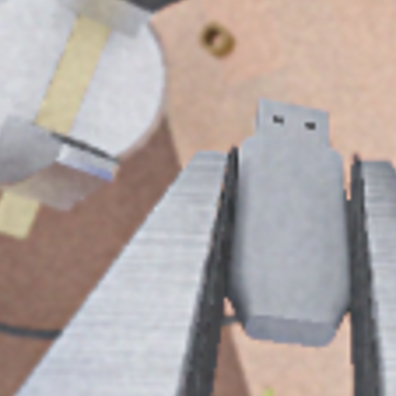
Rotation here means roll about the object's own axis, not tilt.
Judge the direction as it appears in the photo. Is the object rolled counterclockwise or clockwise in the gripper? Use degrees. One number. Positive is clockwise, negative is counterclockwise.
+10.3
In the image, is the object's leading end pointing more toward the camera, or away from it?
Away
